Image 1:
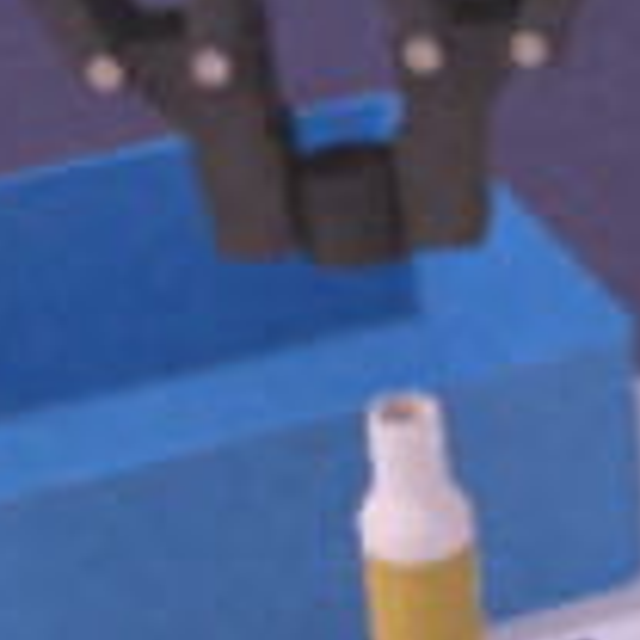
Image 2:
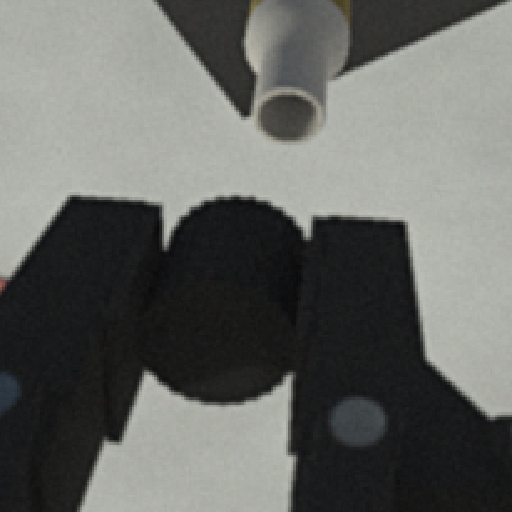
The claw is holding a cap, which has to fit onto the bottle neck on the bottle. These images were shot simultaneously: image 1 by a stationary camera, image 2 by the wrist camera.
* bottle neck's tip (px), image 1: (404, 410)
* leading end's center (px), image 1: (361, 249)
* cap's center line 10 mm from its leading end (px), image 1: (352, 185)
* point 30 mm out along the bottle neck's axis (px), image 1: (384, 232)
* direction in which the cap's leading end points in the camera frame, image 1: [0.05, 0.89, 0.45]
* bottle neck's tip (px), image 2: (288, 117)
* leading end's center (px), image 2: (240, 254)
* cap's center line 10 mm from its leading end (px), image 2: (224, 316)
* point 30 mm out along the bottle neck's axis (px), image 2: (268, 279)
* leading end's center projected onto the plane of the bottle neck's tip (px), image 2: (262, 112)
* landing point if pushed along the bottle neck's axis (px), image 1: (380, 408)

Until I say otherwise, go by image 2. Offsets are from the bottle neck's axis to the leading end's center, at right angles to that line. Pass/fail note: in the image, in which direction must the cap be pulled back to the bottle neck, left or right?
Right

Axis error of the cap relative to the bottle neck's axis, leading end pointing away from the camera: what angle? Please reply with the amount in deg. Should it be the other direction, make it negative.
6

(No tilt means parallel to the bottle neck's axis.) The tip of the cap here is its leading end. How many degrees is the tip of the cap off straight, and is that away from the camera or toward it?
6°, away from the camera

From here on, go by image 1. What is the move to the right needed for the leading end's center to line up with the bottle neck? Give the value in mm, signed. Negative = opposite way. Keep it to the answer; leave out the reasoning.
3.5

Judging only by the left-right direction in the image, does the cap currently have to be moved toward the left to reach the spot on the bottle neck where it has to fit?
No
